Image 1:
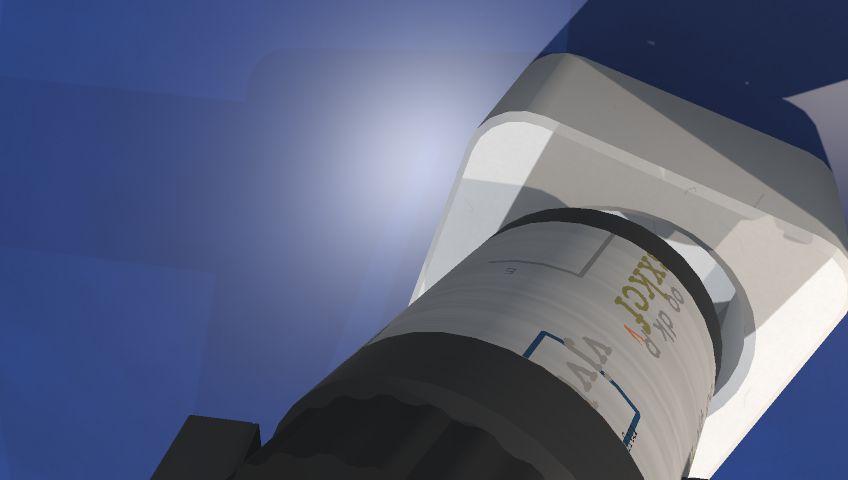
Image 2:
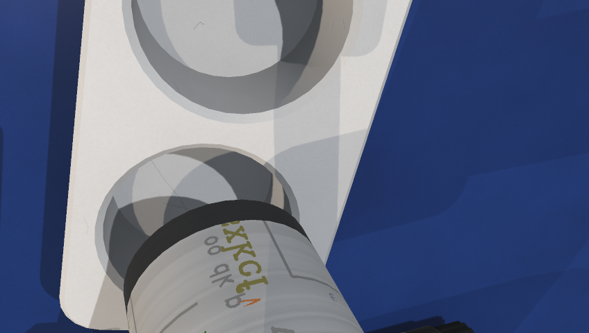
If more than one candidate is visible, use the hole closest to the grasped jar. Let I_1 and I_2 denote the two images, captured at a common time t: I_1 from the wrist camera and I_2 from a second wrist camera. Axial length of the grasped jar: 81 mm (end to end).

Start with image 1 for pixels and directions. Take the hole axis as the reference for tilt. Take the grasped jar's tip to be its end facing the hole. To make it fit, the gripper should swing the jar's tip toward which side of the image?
Left

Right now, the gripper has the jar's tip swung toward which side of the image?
Right

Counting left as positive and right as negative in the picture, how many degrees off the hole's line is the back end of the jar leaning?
8.0°

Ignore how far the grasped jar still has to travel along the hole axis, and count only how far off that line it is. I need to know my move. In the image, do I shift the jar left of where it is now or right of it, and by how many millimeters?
Right of it, 4 mm

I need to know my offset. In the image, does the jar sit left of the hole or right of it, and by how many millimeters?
Left of it, 4 mm

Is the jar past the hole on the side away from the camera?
No

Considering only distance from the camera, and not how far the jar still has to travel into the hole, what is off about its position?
It is too close to the camera

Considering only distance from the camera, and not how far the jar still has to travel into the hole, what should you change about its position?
Move it farther from the camera

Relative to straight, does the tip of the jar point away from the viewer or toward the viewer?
away

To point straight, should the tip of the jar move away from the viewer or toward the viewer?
toward

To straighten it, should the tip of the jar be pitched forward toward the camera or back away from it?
The tip should be pitched forward toward the camera.
